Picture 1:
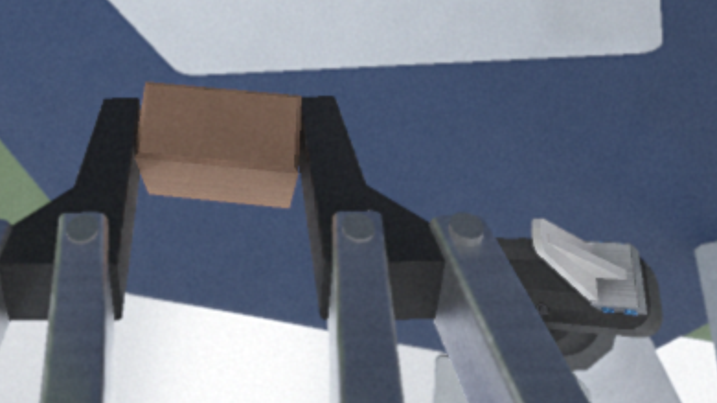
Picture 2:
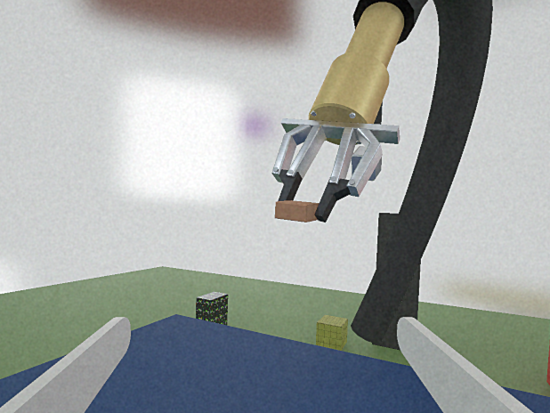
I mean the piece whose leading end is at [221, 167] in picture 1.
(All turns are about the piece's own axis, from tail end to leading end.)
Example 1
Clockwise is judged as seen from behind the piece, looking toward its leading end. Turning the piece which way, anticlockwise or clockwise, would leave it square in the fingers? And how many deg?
6.0 deg anticlockwise
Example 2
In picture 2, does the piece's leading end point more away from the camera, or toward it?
Toward
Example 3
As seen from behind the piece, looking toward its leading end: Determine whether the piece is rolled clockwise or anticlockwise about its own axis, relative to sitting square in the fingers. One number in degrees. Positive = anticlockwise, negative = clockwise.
-6.0
